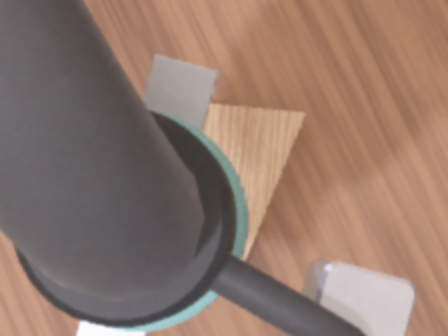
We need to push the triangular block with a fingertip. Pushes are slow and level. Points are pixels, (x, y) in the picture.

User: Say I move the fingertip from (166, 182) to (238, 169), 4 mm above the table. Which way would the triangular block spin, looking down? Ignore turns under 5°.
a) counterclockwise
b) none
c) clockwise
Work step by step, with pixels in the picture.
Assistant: In the picture, it goes mostly right.
The center of mass is at (246, 168).
The push's line passes through the center of mass.
Pushing right, through the center of mass, slides it with almost no turn.
Answer: b
